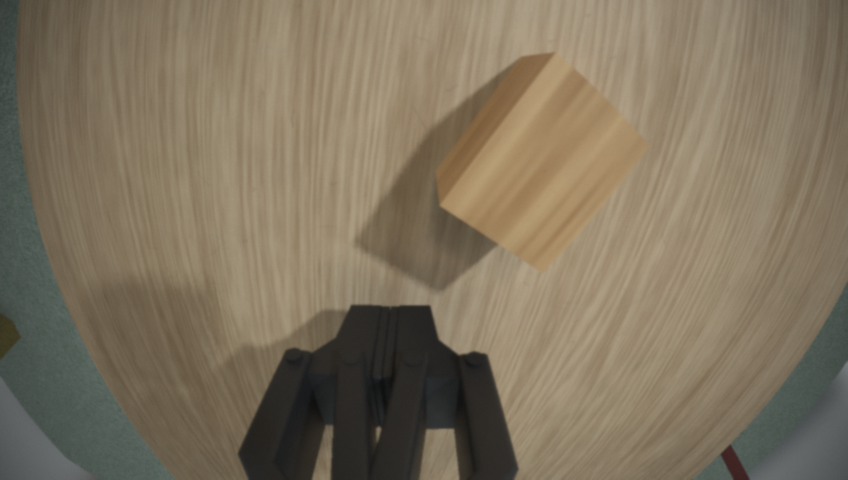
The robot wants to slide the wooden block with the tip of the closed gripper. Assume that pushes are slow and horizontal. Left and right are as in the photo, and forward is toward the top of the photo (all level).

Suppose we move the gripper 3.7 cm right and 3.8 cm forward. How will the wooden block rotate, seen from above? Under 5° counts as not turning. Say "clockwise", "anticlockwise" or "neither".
anticlockwise

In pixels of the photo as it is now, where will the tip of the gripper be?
(520, 227)
